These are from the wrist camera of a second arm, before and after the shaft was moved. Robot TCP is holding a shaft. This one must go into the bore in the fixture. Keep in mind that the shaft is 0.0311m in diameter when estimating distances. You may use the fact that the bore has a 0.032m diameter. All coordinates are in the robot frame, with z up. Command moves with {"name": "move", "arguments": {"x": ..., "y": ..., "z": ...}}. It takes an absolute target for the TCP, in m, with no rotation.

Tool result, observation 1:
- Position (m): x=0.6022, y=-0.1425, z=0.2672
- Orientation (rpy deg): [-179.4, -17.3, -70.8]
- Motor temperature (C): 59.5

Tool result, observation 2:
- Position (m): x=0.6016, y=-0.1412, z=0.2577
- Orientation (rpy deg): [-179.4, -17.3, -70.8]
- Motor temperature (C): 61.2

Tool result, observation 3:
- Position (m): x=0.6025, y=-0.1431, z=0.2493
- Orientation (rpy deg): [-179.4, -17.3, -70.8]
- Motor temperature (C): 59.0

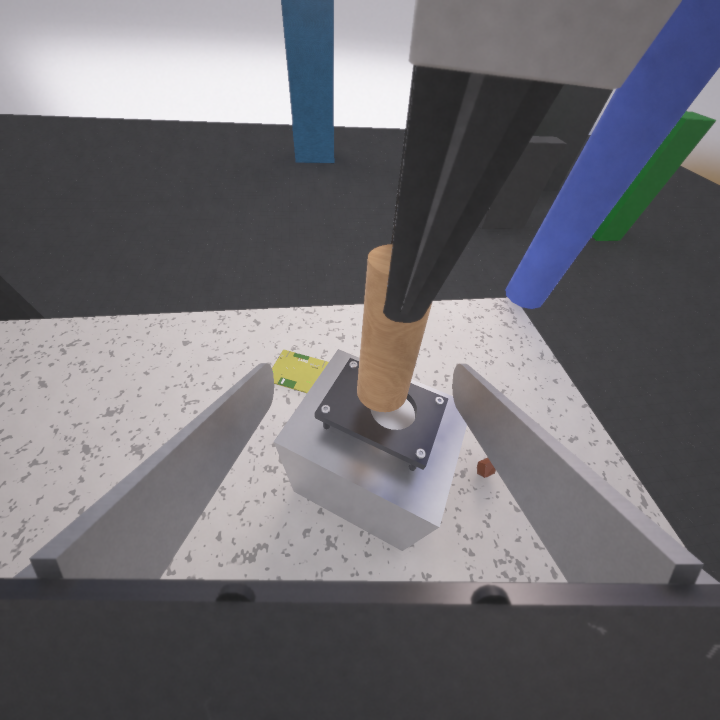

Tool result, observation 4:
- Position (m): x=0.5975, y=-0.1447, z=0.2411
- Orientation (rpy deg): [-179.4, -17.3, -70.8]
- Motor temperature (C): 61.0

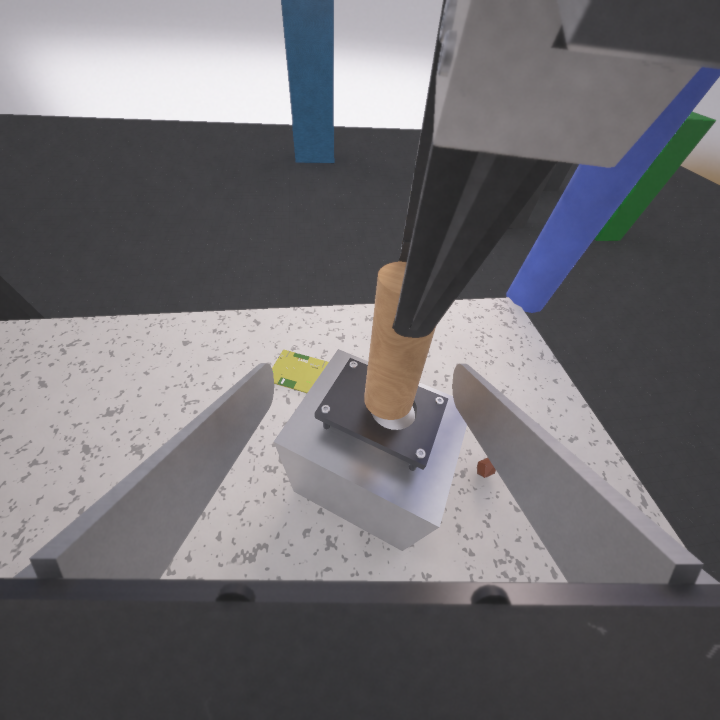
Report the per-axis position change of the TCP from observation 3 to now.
x=-0.0050, y=-0.0016, z=-0.0082

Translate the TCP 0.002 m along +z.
{"name": "move", "arguments": {"x": 0.5975, "y": -0.1447, "z": 0.2431}}
